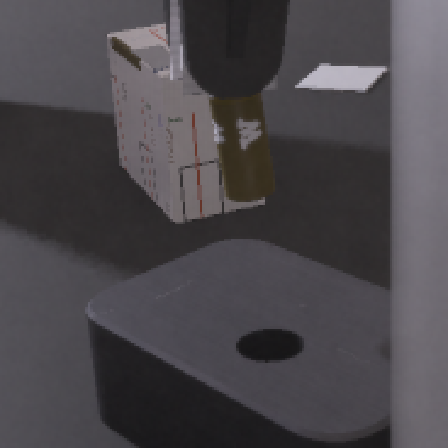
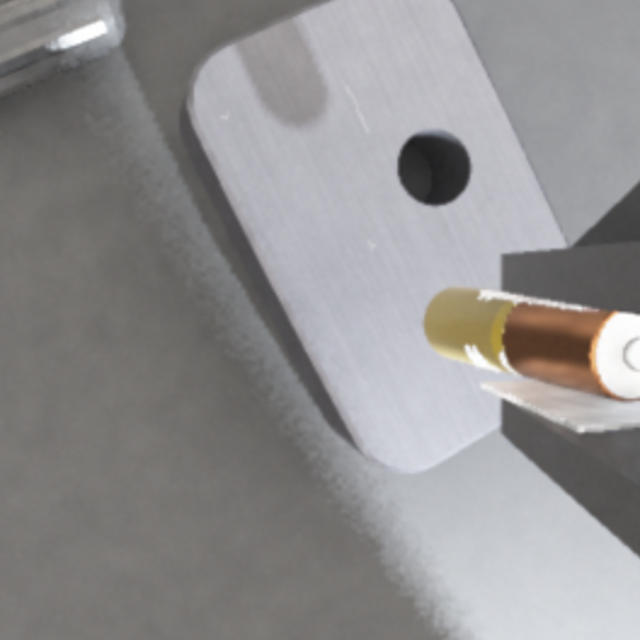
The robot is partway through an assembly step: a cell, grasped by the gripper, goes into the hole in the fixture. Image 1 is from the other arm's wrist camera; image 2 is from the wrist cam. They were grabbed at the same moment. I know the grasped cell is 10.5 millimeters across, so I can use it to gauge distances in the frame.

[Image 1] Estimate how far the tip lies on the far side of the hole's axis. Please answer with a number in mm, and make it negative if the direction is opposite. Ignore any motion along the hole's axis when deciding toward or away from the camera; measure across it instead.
25
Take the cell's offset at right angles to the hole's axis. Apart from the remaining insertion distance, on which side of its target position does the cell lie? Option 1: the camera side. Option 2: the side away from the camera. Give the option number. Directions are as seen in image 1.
2
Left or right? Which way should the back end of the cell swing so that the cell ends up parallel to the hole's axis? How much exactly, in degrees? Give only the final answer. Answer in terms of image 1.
right, 5.0°
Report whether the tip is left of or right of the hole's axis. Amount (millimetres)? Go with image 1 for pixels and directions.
left, 2 mm
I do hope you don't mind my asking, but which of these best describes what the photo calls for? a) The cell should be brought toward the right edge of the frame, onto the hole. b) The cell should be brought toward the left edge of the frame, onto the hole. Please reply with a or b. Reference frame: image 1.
a
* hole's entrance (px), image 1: (270, 344)
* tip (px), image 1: (250, 192)
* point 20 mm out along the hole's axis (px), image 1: (264, 252)
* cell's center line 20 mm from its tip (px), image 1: (235, 102)
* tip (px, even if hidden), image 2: (455, 322)
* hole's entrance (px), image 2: (434, 167)
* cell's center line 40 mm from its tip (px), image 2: (613, 349)
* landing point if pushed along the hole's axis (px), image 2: (410, 314)
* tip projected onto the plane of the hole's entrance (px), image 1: (257, 287)
